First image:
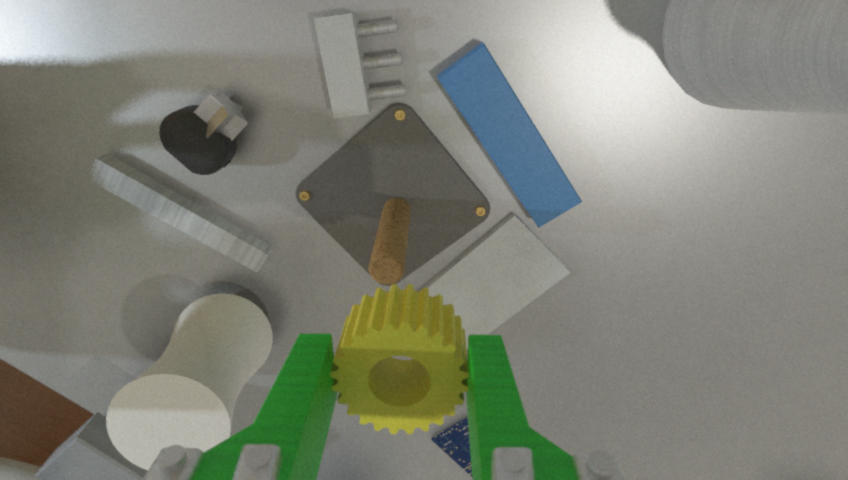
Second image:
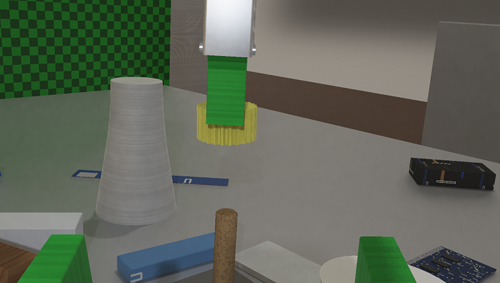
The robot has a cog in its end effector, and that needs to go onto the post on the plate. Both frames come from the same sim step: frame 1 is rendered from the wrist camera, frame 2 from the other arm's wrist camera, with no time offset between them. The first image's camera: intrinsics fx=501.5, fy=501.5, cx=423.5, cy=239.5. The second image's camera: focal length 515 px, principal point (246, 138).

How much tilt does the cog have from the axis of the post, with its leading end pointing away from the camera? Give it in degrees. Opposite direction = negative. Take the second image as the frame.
0
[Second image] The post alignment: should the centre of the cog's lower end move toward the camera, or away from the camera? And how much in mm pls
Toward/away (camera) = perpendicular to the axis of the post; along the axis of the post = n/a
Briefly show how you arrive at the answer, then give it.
The second image: leading end at (226, 137), post at (226, 211)
The first image: leading end at (404, 337), post at (386, 270)
Let g be the gap along the axis, d the offset away from the second image's camera, and s the offset to the right in the second image
s ≈ -2.1 mm
In the second image it looks 41.7 mm out along the axis: 0.92 g + 0.38 d = 41.7
In the first image it looks 8.2 mm across the axis (right is positive): 0.98 d + 0.21 s = 8.2
Solving: g = 41.7 mm, d = 8.8 mm
=> Toward, 8.8 mm
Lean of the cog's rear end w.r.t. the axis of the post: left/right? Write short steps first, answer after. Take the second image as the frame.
Leading end at (226, 137)
10 mm back along its center line: (226, 120)
If it were straight, that would be at (227, 120)
The difference has a component of 0.6 px left
At about 1.77 px/mm, that's 0.6 / 1.77 = 0.3 mm
Its rear end leans asin(0.3 / 10) = 2° that way, so its leading end points right
=> Left
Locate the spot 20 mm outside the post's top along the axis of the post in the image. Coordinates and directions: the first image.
(380, 301)
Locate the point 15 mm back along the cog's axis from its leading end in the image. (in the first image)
(400, 371)
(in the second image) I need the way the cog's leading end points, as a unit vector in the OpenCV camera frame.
[-0.02, 0.97, 0.26]
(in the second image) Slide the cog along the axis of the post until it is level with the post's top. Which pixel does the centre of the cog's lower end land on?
(223, 205)
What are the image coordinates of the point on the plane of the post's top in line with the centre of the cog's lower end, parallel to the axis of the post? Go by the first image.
(410, 265)
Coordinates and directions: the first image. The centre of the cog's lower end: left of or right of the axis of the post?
Right
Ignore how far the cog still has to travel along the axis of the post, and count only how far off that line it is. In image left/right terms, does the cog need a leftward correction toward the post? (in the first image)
Yes
